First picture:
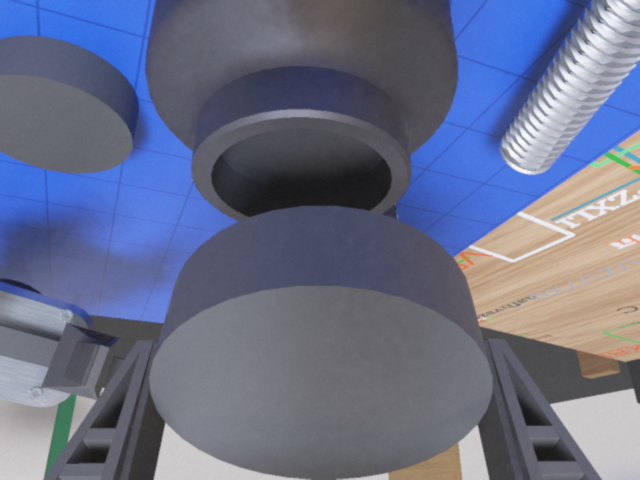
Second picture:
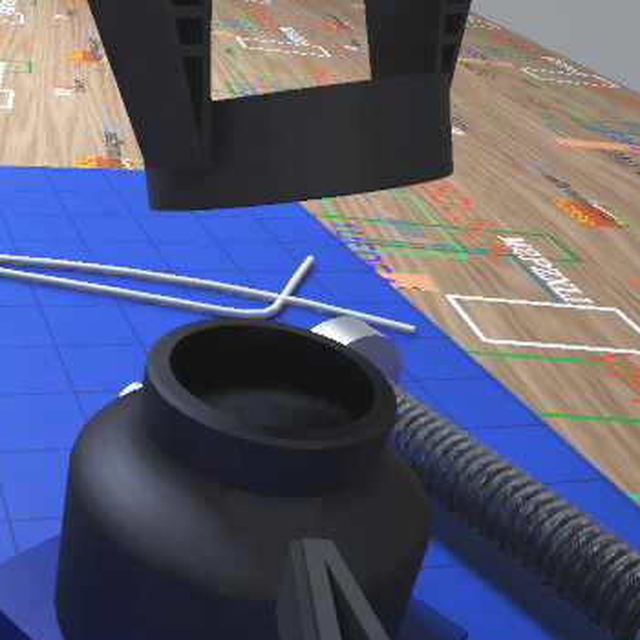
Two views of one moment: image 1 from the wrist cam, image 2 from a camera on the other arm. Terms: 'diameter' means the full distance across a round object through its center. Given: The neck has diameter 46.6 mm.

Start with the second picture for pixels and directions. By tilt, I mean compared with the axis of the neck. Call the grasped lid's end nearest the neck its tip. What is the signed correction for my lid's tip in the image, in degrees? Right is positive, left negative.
-17°
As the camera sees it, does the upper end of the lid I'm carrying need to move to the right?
Yes
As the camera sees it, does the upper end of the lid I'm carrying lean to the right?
No
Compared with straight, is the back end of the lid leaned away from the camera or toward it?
Away from the camera
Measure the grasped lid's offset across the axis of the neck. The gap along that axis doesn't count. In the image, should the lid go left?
No
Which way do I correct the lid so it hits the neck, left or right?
right
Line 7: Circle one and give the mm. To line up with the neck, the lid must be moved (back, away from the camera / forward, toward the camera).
Forward, toward the camera, 7 mm
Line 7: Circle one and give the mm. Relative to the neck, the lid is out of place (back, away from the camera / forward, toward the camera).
Back, away from the camera, 7 mm
